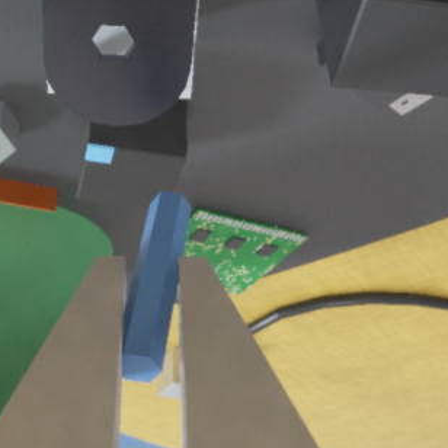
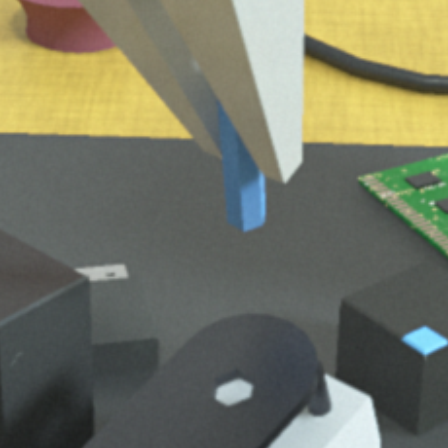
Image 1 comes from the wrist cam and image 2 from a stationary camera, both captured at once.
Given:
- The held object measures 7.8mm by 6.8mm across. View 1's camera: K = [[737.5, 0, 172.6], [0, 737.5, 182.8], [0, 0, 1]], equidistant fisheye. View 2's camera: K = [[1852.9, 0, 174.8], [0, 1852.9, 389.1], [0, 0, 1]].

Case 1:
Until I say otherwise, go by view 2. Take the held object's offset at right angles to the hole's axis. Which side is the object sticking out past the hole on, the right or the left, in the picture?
right
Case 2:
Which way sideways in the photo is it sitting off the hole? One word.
right
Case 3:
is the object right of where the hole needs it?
yes
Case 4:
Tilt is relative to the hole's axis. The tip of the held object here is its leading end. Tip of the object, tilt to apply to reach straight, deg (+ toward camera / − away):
5°
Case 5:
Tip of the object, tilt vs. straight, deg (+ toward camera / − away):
-5°
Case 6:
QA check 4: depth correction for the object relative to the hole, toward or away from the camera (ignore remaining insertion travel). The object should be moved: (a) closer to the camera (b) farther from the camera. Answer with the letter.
a
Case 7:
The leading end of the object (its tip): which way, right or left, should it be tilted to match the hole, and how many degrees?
Right, 7°
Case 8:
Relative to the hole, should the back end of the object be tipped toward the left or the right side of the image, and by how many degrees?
Toward the left side, 7 degrees
